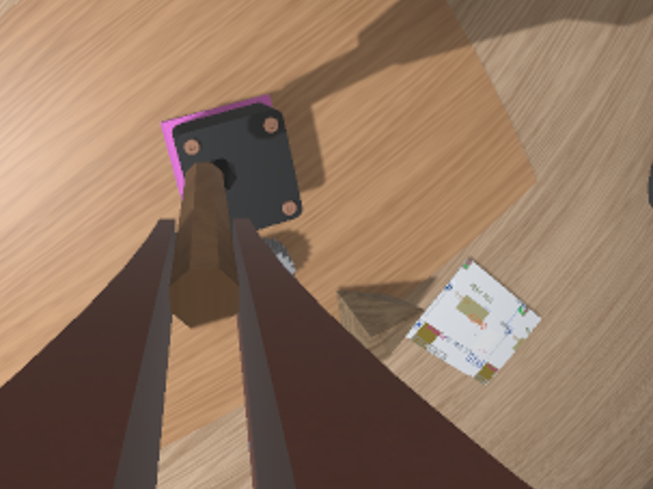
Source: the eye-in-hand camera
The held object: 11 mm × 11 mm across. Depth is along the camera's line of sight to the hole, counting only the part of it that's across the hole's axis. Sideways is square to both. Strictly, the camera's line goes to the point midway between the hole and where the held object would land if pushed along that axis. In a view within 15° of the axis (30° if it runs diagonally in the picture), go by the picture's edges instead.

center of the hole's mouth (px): x=219, y=175
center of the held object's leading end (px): x=204, y=180
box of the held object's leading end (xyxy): [185, 162, 222, 197]
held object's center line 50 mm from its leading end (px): x=204, y=242
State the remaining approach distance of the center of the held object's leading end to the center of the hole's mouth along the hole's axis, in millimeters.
Hard to tell at this size: about 23 to 43 mm. A closer look would settle it.
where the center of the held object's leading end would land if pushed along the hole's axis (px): x=192, y=155
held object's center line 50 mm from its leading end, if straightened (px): x=234, y=242
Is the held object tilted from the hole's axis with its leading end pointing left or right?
right
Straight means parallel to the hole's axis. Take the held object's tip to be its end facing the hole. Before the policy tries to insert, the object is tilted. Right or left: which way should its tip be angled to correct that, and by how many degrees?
Left, 6.1 degrees
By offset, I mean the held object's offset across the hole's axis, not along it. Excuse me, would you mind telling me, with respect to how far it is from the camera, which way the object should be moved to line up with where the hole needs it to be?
Farther from the camera
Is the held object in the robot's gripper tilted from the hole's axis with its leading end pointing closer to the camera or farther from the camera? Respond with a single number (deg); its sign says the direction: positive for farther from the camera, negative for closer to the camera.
3.5
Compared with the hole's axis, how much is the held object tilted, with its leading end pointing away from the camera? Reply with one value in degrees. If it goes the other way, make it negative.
3.5
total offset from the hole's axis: 13.2 mm
